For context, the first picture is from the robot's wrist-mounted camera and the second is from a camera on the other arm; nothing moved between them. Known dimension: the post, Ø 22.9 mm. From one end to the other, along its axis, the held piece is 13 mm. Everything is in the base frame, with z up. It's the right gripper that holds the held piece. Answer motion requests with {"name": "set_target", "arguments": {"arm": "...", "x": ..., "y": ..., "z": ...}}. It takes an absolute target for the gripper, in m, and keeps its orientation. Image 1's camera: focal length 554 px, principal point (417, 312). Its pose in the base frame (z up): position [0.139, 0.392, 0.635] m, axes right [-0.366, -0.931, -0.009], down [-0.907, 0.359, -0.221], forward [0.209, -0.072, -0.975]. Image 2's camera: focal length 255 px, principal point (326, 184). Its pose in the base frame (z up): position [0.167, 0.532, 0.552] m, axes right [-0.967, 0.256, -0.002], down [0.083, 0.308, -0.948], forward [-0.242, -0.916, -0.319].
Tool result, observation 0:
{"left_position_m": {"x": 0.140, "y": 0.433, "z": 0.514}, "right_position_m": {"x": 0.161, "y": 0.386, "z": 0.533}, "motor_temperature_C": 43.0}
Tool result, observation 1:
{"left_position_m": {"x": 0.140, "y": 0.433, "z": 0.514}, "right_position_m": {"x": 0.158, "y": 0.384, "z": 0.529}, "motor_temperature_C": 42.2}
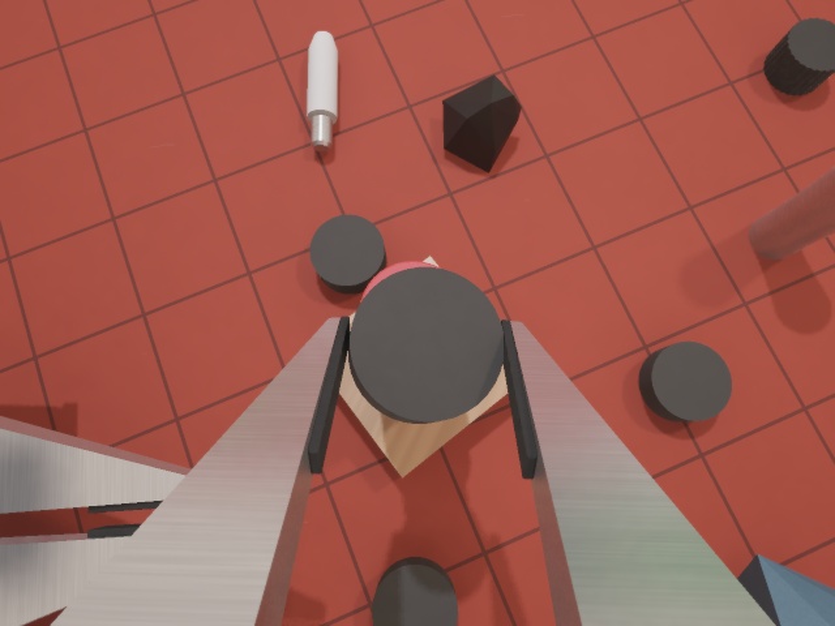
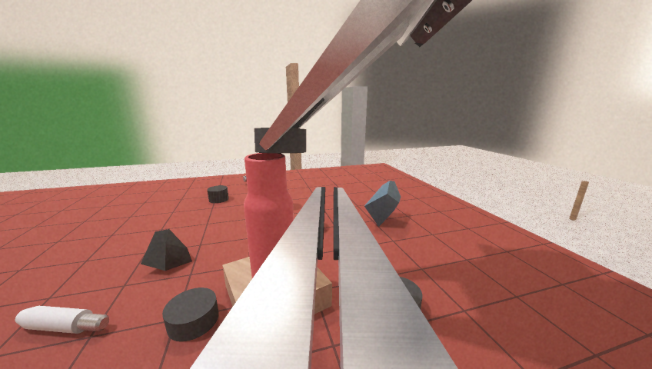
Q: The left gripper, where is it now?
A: {"x": 0.140, "y": 0.433, "z": 0.514}
